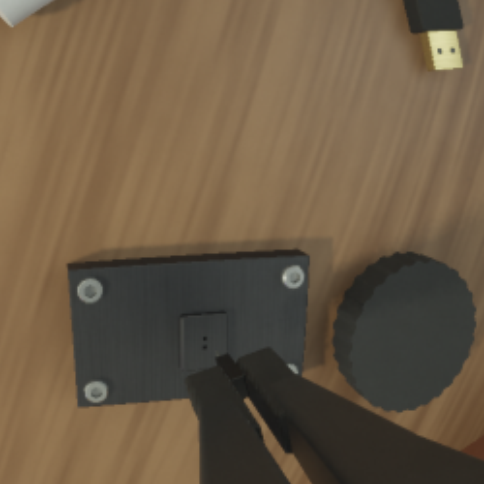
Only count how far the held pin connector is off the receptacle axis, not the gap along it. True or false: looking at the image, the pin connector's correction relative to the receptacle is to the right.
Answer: False

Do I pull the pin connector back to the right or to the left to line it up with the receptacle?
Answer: left
